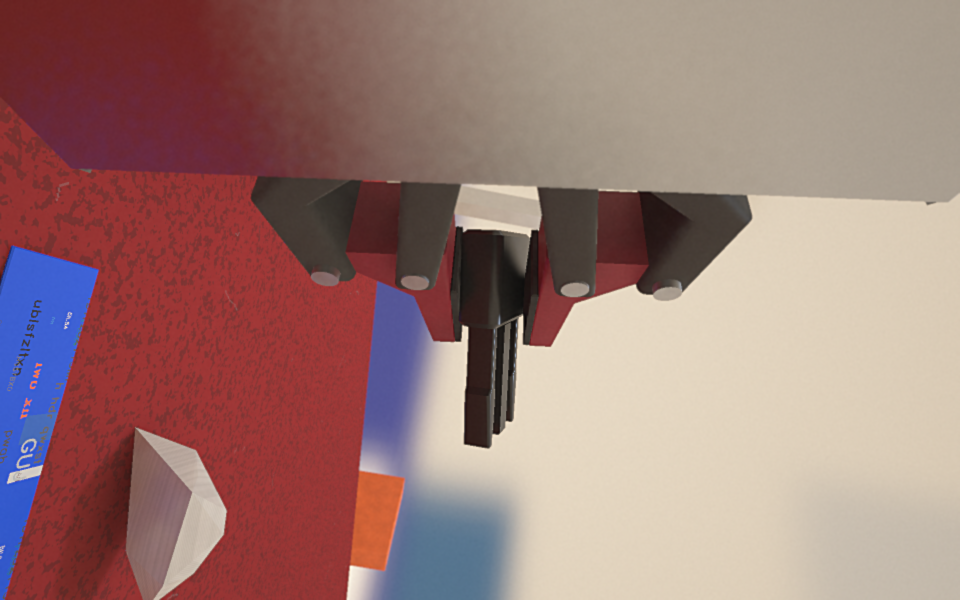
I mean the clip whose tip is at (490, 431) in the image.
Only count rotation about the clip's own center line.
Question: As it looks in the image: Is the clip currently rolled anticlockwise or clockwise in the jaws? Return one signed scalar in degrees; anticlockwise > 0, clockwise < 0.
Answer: -17
